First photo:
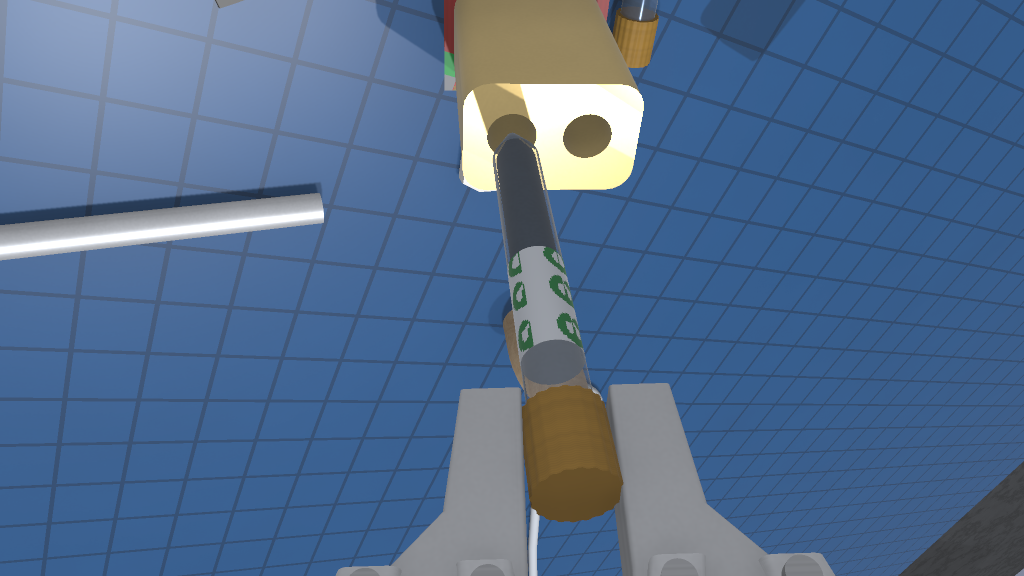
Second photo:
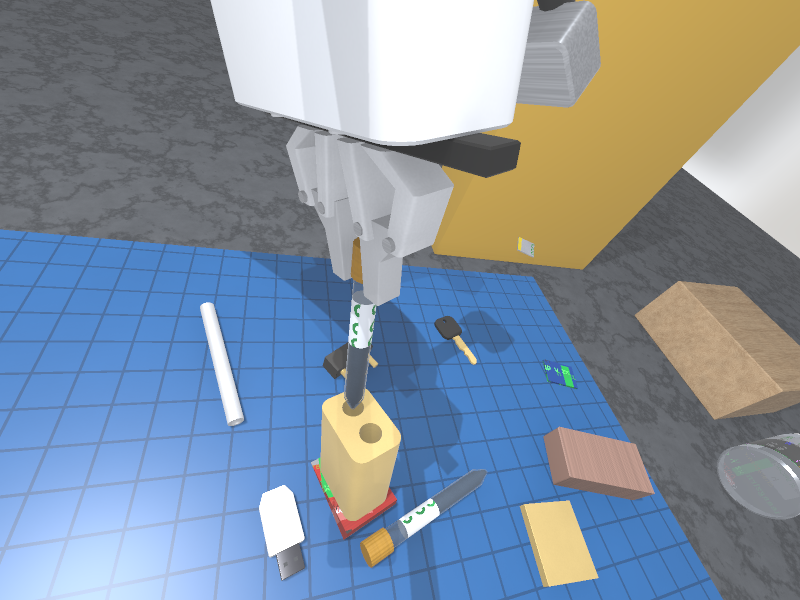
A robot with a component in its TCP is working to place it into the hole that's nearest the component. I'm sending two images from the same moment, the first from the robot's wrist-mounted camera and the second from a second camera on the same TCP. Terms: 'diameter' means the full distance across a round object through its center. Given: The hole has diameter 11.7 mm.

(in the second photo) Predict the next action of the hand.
It's lined up and straight, so push it straight in.
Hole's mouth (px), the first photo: (511, 136)
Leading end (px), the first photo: (512, 137)
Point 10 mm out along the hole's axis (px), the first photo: (516, 159)
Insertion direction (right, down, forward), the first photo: [-0.09, -0.66, 0.75]
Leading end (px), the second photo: (352, 407)
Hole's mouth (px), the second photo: (353, 407)
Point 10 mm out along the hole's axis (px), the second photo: (354, 395)
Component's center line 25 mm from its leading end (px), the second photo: (356, 375)
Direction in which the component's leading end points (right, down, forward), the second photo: [-0.15, 0.82, 0.56]
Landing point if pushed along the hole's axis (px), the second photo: (352, 407)
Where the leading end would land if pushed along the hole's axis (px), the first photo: (511, 137)

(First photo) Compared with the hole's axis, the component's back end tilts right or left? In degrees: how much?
0°
